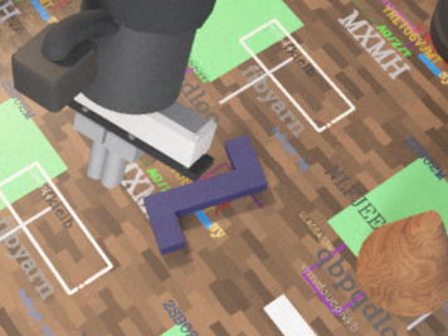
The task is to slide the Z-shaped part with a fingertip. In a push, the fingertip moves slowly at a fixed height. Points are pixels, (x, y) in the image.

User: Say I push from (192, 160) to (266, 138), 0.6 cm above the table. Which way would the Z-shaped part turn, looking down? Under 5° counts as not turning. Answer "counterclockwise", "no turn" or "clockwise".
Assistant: clockwise
